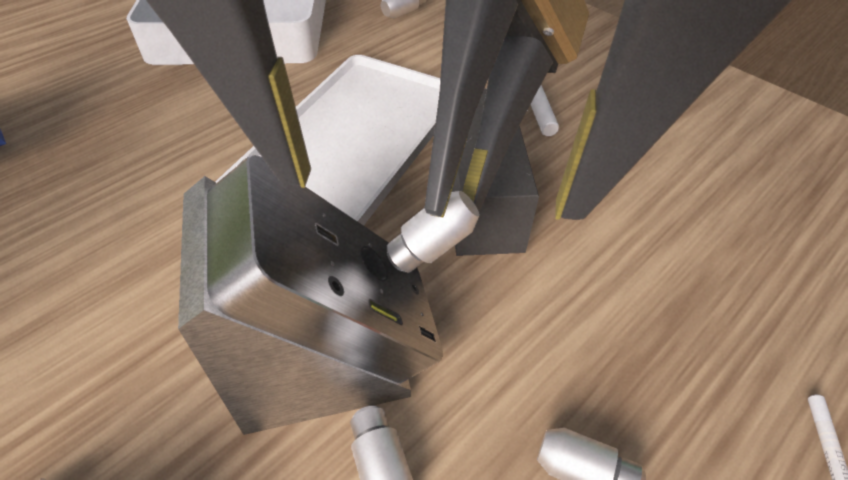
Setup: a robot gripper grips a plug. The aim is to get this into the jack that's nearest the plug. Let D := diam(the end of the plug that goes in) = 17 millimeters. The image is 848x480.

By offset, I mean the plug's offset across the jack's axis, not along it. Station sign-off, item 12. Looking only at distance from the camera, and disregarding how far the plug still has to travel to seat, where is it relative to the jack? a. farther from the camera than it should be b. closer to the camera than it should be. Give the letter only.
a

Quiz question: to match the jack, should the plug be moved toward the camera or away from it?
Toward it

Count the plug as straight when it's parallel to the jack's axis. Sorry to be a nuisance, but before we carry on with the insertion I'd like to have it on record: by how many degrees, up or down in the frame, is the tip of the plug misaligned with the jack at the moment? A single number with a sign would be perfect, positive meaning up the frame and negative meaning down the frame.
-4°

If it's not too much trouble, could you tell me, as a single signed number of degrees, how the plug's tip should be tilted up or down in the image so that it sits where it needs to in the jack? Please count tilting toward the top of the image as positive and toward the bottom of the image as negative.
+4°

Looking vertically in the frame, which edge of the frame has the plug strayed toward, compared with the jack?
The bottom edge

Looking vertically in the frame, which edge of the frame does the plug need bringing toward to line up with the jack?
The top edge
